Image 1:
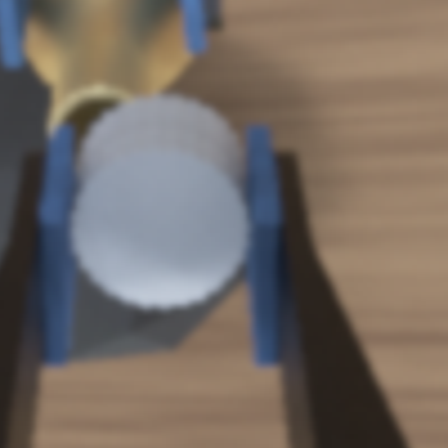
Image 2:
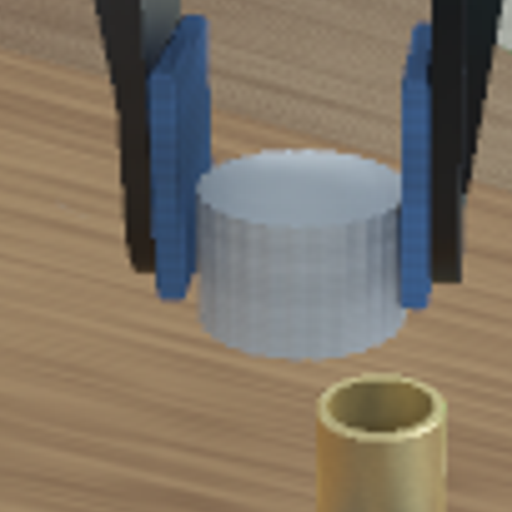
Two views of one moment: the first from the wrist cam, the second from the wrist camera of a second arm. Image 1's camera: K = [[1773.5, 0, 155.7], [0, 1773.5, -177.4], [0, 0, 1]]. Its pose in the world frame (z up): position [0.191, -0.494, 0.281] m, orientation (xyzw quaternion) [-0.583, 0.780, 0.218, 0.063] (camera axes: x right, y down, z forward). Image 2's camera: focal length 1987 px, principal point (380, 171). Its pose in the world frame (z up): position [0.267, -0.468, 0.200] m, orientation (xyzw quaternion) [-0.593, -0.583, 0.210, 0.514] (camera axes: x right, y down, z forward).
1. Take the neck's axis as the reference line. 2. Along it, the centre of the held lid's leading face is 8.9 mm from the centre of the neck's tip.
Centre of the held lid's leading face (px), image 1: (162, 170)
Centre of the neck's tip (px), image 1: (100, 136)
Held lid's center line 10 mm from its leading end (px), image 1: (160, 219)
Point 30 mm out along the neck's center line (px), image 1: (90, 278)
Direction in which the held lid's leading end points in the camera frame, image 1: [0.02, -0.31, 0.95]
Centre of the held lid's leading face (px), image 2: (301, 314)
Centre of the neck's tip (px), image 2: (380, 405)
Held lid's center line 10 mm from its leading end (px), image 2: (302, 206)
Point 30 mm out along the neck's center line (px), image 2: (380, 86)
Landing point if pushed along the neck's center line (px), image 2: (303, 404)
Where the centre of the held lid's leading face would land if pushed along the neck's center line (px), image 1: (162, 133)

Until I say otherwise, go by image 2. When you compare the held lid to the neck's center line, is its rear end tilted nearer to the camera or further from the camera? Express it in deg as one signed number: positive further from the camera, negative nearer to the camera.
2

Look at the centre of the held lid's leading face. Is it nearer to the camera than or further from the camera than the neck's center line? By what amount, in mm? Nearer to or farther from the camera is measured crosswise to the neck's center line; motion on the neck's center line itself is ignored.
0.3 mm further

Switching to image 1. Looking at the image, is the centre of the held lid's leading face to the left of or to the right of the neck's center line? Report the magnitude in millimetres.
6.7 mm right

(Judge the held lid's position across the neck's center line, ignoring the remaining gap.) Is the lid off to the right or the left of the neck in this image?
The right
